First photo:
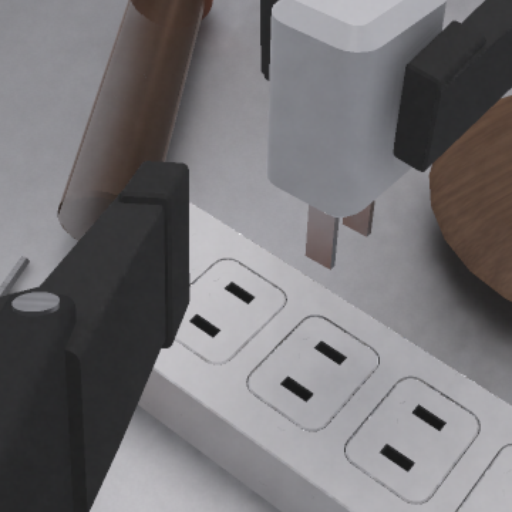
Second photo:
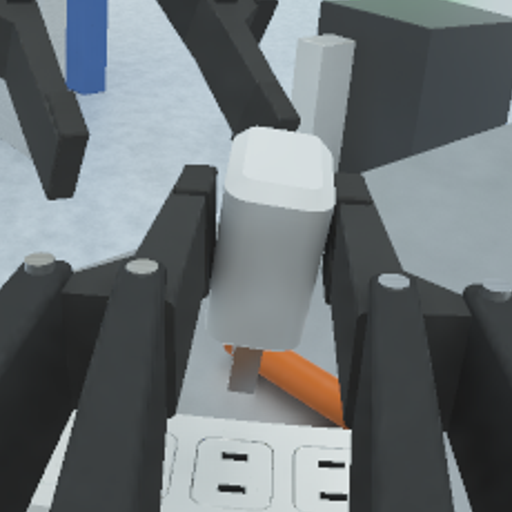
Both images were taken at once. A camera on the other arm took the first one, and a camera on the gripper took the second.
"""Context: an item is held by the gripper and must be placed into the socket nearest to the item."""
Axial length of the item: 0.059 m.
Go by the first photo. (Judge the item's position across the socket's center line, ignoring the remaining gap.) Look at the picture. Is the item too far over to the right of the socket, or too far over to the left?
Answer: right
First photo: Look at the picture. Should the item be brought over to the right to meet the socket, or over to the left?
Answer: left
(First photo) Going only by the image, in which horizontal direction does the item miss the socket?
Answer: Rightward
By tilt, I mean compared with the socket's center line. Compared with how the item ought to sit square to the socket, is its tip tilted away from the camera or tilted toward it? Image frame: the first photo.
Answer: Toward it
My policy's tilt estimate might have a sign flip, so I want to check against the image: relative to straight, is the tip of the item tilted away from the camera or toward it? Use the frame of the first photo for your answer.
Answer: The tip is tilted toward the camera.
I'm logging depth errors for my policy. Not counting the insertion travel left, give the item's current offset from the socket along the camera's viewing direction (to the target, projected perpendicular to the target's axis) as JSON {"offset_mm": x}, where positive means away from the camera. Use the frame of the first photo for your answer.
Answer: {"offset_mm": 4.3}
